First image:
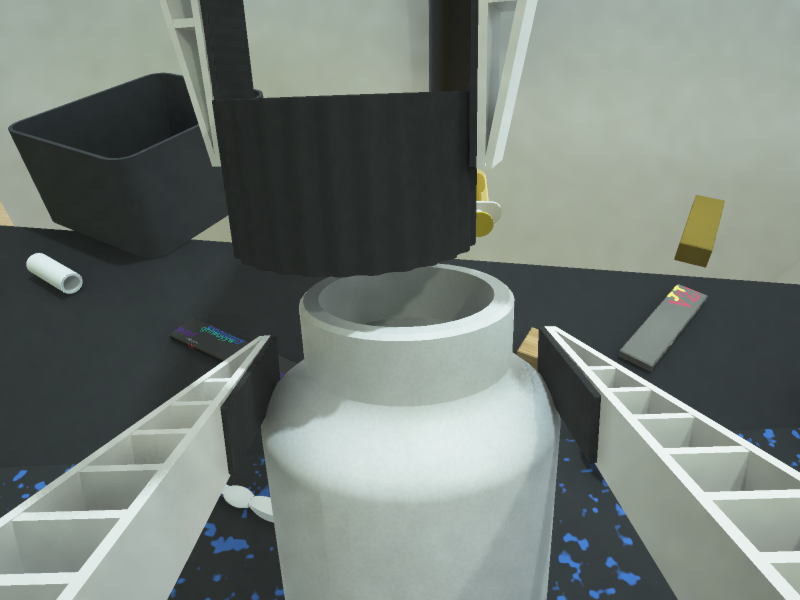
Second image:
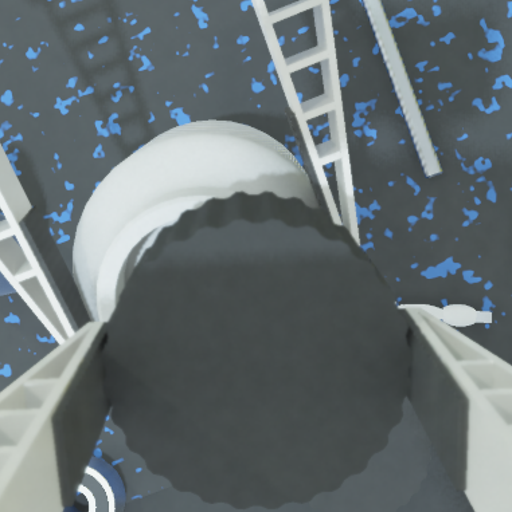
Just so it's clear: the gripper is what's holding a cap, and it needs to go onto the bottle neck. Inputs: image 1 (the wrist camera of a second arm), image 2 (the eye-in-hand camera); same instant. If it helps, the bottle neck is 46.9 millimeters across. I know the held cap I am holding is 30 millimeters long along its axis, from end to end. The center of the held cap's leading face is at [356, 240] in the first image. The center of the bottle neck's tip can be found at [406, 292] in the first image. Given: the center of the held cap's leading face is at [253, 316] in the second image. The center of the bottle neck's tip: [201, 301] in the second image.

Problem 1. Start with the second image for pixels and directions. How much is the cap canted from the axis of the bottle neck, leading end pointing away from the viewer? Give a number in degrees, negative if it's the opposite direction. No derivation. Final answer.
0

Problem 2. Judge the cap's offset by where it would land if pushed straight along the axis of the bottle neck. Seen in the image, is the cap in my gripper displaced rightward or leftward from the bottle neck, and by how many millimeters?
Rightward, 11 mm

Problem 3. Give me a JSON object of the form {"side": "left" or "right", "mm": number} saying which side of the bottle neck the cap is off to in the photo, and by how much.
{"side": "right", "mm": 11}
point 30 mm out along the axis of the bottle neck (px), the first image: [401, 152]
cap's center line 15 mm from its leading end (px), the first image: [351, 170]
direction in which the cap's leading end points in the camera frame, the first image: [0.03, 0.94, 0.35]
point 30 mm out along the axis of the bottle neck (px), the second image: [193, 349]
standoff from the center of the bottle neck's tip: 11 mm
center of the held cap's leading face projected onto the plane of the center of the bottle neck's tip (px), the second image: [252, 300]
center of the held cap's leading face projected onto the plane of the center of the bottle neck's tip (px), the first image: [359, 288]

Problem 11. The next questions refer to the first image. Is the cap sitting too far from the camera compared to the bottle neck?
Yes

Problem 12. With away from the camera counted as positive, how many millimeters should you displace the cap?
-4 mm
